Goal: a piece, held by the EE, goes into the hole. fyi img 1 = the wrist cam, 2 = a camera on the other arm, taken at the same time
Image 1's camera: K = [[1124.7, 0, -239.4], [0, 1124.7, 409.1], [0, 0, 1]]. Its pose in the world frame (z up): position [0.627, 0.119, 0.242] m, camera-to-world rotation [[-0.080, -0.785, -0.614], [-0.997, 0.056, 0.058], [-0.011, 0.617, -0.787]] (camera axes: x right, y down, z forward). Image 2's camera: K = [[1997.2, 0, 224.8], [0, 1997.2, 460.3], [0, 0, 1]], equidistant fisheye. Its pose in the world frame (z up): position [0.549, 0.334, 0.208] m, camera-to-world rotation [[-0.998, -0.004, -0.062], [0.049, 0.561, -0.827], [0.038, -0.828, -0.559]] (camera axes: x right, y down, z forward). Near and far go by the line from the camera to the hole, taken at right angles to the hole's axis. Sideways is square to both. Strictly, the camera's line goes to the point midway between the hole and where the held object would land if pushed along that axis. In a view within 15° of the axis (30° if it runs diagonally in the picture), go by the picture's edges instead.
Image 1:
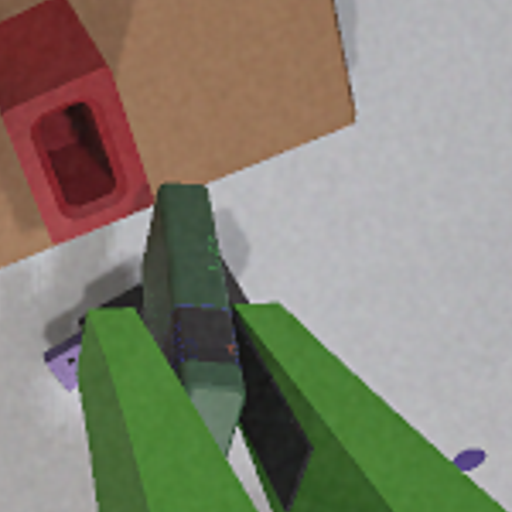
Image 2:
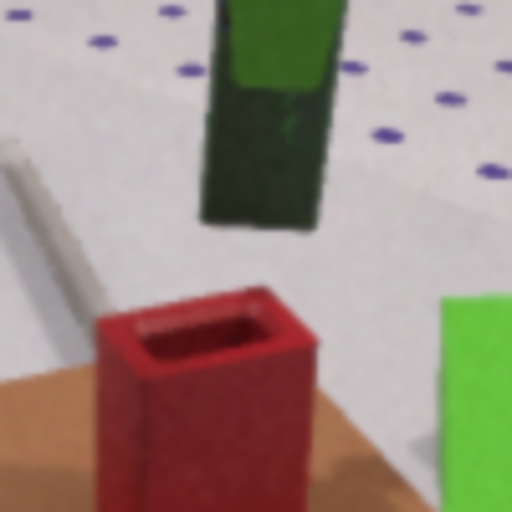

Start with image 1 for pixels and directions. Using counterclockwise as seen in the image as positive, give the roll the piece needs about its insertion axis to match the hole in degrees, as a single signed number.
25
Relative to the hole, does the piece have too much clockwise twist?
Yes.
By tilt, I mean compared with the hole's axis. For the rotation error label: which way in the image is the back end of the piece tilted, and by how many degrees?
Left, 11°
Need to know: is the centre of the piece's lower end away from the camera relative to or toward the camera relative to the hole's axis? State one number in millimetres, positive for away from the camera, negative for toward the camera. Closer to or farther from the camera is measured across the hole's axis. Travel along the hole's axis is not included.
14.2
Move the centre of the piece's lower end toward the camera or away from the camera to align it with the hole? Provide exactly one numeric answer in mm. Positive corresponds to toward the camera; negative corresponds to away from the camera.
14.2
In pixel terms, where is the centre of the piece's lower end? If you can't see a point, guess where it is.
(173, 229)
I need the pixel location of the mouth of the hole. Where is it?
(80, 160)
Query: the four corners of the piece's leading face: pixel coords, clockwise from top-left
(161, 183), (206, 186), (185, 274), (142, 270)
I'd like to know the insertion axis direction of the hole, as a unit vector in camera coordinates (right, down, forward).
[0.01, -0.62, 0.79]
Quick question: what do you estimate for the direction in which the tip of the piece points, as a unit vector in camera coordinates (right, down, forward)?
[0.21, -0.64, 0.74]
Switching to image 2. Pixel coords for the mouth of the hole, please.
(206, 330)
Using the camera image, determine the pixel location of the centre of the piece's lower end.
(257, 214)
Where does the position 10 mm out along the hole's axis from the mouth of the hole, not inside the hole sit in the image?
(209, 272)
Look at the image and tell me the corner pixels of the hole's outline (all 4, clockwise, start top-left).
(134, 327), (251, 303), (278, 332), (160, 357)
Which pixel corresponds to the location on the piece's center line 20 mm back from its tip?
(269, 110)
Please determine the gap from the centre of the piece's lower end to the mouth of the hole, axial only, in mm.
12.7 mm
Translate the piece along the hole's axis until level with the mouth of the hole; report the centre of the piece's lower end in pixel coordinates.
(254, 285)
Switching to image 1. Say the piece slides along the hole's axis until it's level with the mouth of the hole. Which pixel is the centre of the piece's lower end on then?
(154, 196)
